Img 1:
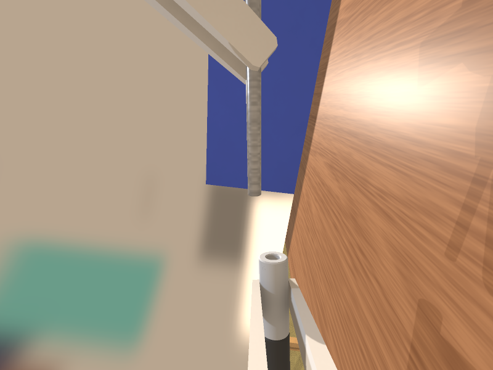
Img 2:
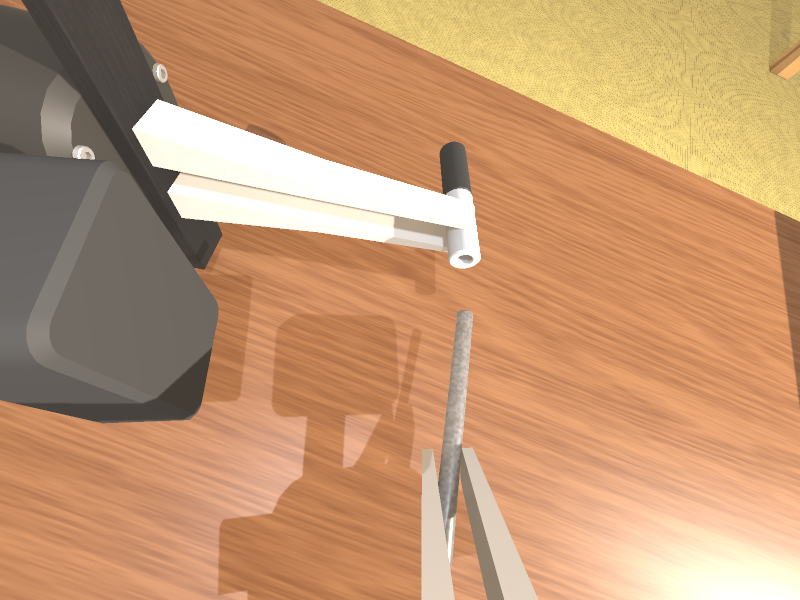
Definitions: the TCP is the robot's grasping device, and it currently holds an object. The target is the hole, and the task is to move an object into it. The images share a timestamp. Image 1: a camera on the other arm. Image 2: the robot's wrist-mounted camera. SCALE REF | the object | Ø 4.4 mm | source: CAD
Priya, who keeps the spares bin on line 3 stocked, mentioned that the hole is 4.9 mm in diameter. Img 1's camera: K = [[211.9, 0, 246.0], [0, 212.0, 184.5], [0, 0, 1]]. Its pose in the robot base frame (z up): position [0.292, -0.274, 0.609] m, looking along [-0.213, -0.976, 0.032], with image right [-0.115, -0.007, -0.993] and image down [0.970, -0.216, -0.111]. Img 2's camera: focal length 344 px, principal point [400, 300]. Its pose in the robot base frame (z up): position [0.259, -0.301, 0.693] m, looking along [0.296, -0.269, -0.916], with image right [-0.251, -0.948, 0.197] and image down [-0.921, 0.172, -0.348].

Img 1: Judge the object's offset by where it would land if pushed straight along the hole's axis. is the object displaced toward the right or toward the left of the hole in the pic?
toward the left
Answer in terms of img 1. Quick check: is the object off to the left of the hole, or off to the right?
It's off to the left.
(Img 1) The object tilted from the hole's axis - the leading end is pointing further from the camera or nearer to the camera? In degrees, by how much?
Further, 10°
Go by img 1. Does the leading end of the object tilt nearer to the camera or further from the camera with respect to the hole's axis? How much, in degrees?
Further, 10°
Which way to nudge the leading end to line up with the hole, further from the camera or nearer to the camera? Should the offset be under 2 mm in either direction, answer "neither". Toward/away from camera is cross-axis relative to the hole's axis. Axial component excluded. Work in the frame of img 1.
Further
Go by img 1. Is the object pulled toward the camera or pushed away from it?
pulled
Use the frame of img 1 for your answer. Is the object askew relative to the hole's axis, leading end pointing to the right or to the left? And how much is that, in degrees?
Left, 2°
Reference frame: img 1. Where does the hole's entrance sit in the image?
[273, 256]
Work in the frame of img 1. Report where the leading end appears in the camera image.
[254, 194]
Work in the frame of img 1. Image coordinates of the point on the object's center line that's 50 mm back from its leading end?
[253, 18]
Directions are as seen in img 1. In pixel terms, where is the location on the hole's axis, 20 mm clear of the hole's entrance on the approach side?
[271, 200]
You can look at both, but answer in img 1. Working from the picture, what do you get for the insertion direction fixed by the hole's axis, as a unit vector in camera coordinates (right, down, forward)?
[0.03, 1.00, 0.07]
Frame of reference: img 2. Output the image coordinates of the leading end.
[465, 313]
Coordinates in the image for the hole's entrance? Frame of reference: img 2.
[464, 260]
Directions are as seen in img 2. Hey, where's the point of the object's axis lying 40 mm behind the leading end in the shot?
[449, 472]
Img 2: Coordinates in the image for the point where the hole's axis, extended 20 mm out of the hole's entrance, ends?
[470, 315]
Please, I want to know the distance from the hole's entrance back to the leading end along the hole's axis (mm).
22.8 mm
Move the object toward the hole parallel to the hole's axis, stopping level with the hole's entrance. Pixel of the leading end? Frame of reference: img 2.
[458, 247]
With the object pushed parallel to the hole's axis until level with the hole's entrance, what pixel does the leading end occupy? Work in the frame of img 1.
[256, 262]
